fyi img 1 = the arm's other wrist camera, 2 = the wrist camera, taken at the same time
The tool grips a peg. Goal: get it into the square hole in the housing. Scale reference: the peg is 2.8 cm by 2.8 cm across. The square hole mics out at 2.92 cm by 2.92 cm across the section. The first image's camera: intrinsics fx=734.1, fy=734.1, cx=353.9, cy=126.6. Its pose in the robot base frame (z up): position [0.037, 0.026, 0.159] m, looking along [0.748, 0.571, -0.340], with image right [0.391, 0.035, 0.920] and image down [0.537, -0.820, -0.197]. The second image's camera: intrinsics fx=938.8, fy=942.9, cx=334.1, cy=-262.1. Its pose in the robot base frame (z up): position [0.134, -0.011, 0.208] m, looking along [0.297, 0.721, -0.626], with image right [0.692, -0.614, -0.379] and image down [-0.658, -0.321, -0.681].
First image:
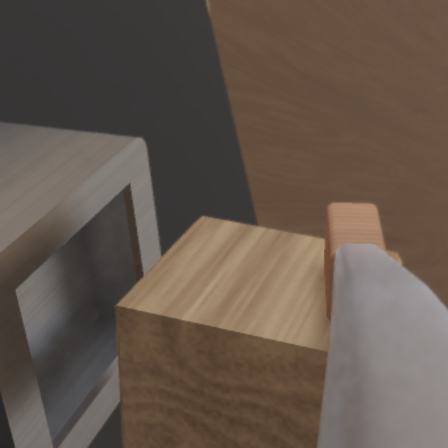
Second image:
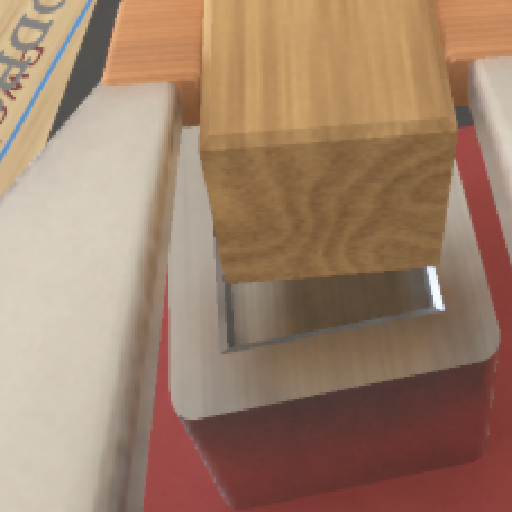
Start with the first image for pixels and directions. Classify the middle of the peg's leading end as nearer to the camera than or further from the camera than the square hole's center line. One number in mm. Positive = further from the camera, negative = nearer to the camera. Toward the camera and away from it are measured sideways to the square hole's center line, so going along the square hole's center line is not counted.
+2
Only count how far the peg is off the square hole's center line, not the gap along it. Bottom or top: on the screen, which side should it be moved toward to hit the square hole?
top
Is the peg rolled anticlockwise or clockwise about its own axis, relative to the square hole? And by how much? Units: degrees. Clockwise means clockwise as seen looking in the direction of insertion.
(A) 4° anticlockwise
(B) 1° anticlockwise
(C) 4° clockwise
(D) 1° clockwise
C
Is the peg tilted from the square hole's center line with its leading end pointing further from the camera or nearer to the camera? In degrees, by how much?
2° nearer
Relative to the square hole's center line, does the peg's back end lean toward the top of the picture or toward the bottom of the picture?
Down
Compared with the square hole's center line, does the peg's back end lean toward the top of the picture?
No
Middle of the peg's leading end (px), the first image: [160, 328]
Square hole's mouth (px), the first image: [94, 309]
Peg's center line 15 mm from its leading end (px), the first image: [246, 347]
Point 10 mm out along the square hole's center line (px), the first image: [149, 318]
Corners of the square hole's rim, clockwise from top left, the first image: [21, 291], [127, 190], [147, 323], [57, 443]
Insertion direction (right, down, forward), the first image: [-0.97, -0.10, 0.22]
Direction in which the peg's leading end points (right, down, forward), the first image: [-0.97, -0.15, 0.20]
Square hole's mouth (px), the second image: [317, 217]
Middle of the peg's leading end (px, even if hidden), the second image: [326, 173]
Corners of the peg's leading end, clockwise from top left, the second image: [236, 96], [403, 84], [429, 261], [235, 278]
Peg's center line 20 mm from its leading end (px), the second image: [323, 99]
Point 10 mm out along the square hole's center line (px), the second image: [312, 185]
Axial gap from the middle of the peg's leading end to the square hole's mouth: 11 mm
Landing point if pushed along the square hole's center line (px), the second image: [331, 209]
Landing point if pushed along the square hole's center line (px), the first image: [98, 317]
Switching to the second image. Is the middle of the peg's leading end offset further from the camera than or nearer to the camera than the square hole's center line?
Further
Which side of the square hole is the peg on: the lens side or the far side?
the far side
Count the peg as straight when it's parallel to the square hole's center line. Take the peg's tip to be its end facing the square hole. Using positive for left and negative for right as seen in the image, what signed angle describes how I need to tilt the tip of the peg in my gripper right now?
-3°
